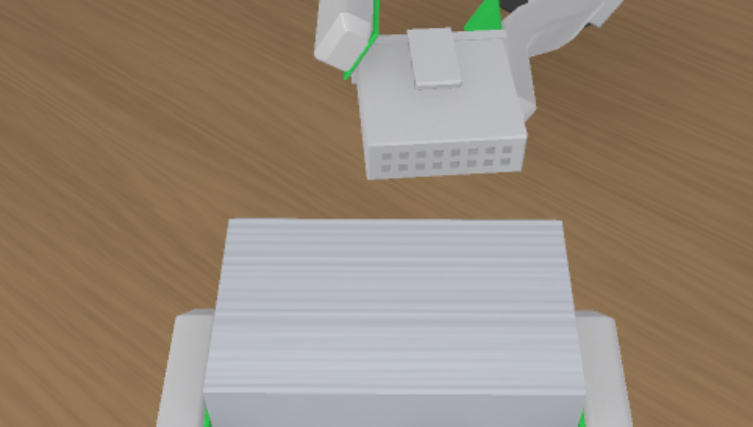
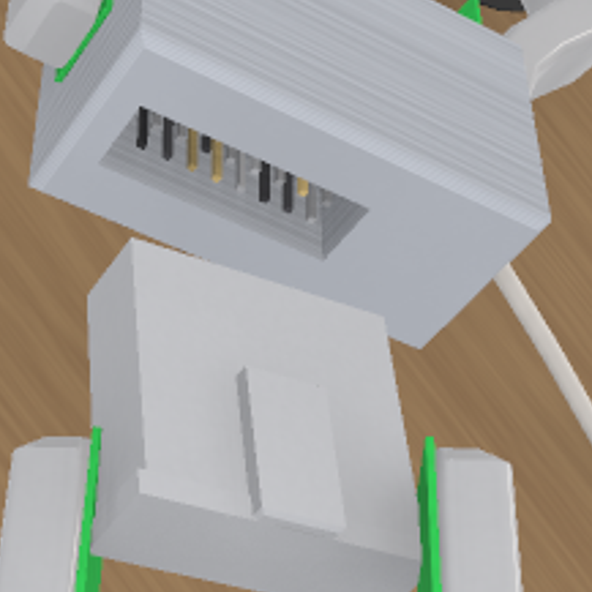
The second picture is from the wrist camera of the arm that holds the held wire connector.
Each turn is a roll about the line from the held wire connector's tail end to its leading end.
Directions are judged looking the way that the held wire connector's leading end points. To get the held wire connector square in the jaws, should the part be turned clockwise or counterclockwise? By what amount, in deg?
Counterclockwise, 30°
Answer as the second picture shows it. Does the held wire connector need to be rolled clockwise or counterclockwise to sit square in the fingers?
Counterclockwise
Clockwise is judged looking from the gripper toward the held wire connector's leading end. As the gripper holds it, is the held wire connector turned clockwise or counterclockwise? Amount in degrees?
Clockwise, 30°
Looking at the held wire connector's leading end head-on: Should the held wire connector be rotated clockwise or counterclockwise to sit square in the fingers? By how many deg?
Clockwise, 30°
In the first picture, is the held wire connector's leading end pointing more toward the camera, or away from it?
Toward
